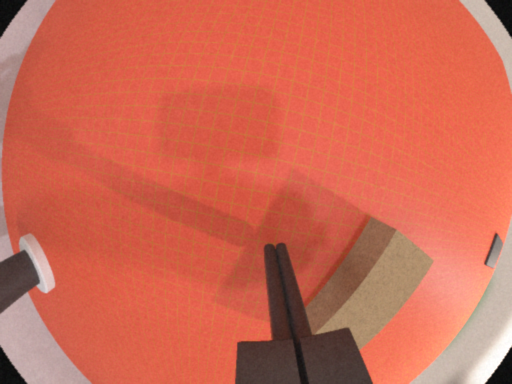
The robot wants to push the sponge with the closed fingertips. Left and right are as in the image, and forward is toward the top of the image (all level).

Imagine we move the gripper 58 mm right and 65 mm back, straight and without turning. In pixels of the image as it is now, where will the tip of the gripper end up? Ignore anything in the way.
[341, 314]

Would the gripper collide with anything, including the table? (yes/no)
yes

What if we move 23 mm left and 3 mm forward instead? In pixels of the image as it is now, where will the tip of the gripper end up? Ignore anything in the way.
[237, 248]
